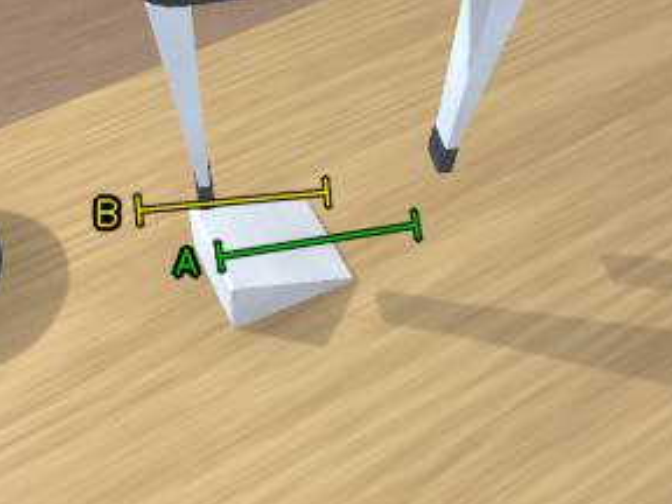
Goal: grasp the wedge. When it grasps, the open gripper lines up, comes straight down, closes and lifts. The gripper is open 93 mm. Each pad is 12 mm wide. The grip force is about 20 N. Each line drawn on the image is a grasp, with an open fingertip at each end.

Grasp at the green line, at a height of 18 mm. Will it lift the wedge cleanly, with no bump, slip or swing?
No.
